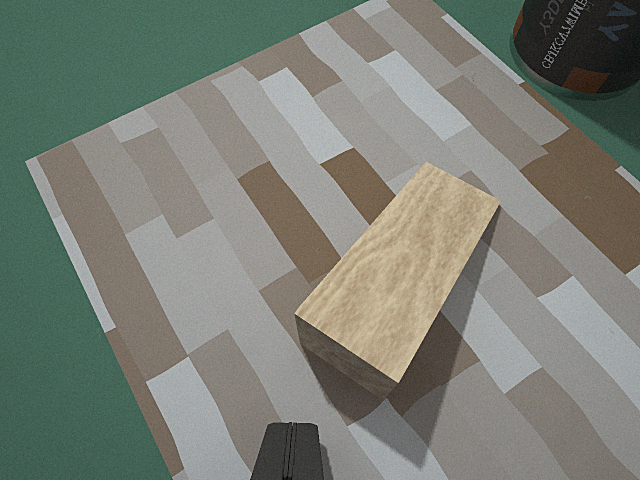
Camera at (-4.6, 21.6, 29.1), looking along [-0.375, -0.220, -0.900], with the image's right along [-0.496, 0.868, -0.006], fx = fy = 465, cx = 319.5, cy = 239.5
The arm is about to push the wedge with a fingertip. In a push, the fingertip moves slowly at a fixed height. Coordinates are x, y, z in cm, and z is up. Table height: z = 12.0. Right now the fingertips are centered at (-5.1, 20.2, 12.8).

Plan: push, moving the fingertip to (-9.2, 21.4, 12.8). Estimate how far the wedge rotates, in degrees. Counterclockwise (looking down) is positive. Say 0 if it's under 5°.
13
